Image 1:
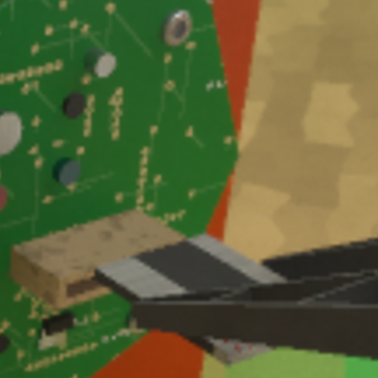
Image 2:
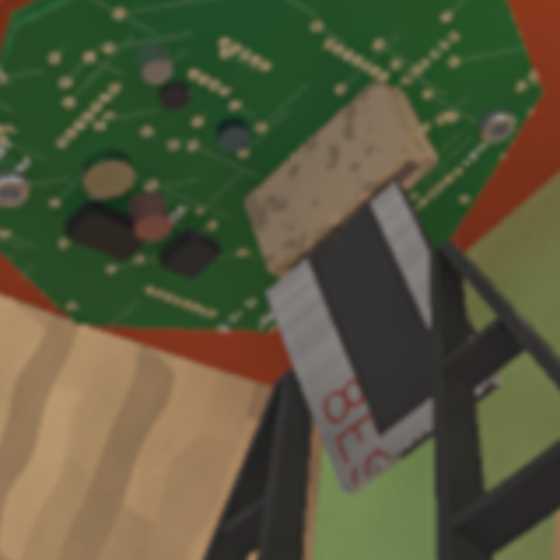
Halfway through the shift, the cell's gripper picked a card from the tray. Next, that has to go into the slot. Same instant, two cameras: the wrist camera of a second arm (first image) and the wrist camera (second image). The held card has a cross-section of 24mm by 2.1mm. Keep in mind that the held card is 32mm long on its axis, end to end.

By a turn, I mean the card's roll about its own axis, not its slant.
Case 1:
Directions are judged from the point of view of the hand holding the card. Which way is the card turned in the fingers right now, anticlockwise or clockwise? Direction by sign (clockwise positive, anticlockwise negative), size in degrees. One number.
0
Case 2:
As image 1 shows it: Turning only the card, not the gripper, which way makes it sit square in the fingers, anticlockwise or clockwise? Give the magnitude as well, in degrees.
0 degrees
